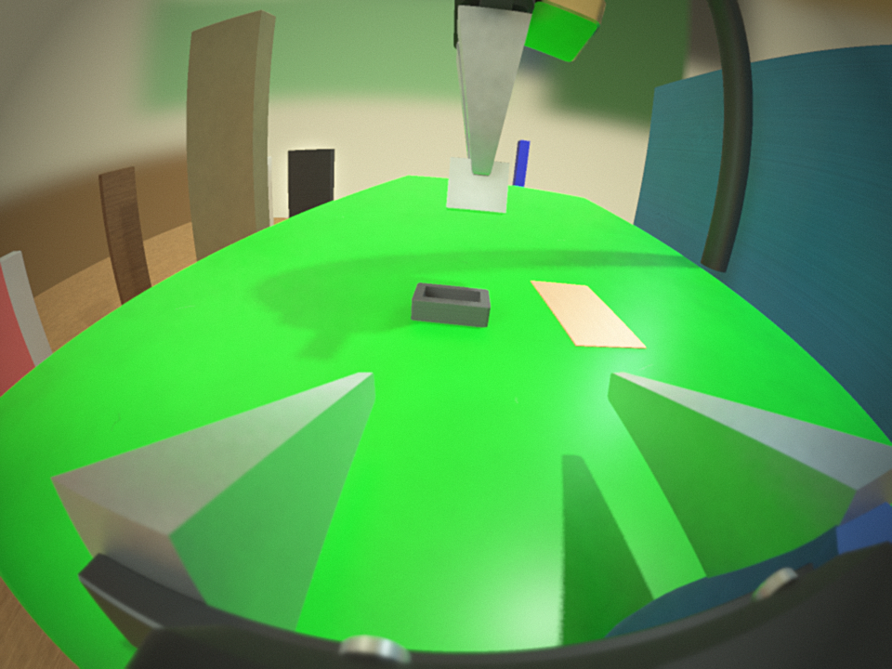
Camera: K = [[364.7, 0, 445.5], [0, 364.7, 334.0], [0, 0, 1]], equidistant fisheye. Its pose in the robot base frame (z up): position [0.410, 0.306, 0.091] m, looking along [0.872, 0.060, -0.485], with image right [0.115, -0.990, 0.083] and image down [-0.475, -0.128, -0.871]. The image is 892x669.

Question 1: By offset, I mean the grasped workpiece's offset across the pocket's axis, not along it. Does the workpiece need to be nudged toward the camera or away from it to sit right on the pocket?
Toward it

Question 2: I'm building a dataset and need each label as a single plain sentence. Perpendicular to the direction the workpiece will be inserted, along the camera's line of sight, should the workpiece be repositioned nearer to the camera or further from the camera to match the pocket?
It should be repositioned nearer to the camera.

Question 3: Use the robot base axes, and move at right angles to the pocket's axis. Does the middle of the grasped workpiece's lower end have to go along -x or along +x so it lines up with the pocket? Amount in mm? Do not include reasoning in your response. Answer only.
-x, 7.2 mm

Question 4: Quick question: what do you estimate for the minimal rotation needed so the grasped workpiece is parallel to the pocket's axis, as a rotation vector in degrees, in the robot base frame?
[2, -15, 0]

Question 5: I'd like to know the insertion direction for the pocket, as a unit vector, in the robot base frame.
[0.00, 0.00, -1.00]

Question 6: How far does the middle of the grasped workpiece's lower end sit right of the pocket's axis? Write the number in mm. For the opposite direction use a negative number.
7.7

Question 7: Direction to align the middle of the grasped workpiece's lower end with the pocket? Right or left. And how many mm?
left, 7.7 mm

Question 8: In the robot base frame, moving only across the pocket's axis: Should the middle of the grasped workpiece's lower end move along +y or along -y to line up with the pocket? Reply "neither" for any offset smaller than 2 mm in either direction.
+y

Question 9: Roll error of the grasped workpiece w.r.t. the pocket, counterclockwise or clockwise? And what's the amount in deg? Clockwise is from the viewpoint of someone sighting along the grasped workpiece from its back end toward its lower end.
counterclockwise, 1.7°

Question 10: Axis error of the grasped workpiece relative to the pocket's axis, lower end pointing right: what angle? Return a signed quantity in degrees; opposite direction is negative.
1.3

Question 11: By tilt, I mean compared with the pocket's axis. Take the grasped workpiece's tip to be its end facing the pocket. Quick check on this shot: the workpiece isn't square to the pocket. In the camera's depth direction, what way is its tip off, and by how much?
Toward the camera, 15.1°

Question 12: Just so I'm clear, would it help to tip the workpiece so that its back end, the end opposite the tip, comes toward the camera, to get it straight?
Yes

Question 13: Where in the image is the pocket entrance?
[452, 293]

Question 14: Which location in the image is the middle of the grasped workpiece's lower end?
[475, 211]

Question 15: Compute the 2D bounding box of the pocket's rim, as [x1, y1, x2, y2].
[422, 286, 480, 302]

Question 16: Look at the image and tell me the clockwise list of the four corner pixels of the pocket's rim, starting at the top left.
[425, 286], [480, 291], [480, 302], [422, 296]

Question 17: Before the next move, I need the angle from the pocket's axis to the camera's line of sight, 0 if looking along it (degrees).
67.4°

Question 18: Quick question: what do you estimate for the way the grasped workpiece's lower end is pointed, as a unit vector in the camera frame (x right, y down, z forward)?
[-0.08, 0.97, 0.24]

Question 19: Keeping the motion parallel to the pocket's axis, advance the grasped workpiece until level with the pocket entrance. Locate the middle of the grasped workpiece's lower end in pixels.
[466, 290]

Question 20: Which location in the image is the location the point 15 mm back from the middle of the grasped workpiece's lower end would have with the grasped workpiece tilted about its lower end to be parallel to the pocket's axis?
[478, 184]
